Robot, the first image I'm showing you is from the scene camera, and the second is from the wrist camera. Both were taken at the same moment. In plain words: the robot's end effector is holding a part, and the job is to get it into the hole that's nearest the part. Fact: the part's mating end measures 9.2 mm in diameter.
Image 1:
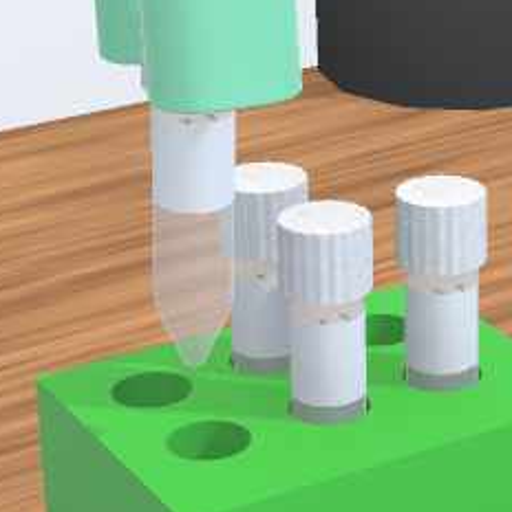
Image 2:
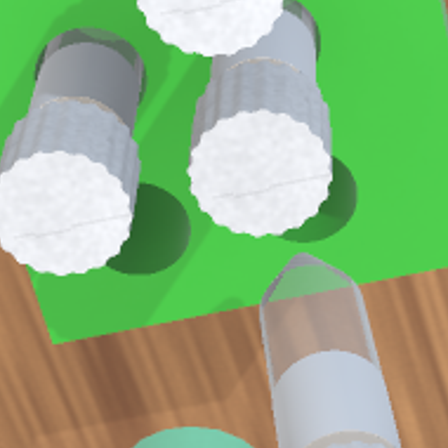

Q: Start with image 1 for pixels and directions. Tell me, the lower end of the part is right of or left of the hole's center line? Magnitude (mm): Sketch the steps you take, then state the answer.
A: Tip at [194, 362], hole at [208, 440]
Gap along the axis ≈ 10.4 mm
Pushed straight in, it lands at [198, 441]
Its miss has a component of 10.7 px left
Scale that way ≈ 8.5 px/mm
Offset = 10.7 / 8.5 = 1.3 mm
=> left, 1.3 mm

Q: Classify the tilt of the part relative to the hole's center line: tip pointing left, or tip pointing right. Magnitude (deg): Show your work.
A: Tip at [194, 362]
30 mm back along its center line: [193, 132]
If it were straight, that would be at [182, 123]
The difference has a component of 10.5 px right
At about 9.01 px/mm, that's 10.5 / 9.01 = 1.2 mm
Its tail end leans asin(1.2 / 30) = 2° that way, so its tip points left
=> left, 2 degrees

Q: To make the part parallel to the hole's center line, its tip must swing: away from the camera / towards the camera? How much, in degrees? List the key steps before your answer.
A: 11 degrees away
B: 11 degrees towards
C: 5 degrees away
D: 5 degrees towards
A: If it were straight, the part would be seen about 65° from end-on
It's seen about 60° from end-on
Its tail end leans 65 - 60 = 5° towards the camera, so its tip points away from the camera
=> D

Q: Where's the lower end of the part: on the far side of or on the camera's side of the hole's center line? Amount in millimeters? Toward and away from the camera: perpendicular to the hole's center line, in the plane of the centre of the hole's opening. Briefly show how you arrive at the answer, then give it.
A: Image 1: tip at [194, 362], hole at [208, 440]
Image 2: tip at [302, 263], hole at [303, 196]
Let g be the gap along the axis, d the offset away from image 1's camera, and s the offset to the right in image 1
s ≈ -1.3 mm
In image 1 it looks 9.2 mm out along the axis: 0.89 g + 0.46 d = 9.2
In image 2 it looks -0.2 mm across the axis (right is positive): -0.98 d + 0.21 s = -0.2
Solving: g = 10.4 mm, d = -0.1 mm
=> camera's side, 0.1 mm
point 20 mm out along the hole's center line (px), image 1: [201, 287]
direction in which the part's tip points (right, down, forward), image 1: [-0.07, 0.92, 0.40]
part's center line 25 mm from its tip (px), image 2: [334, 420]
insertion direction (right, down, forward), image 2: [-0.04, -0.46, 0.89]
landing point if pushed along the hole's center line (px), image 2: [301, 207]
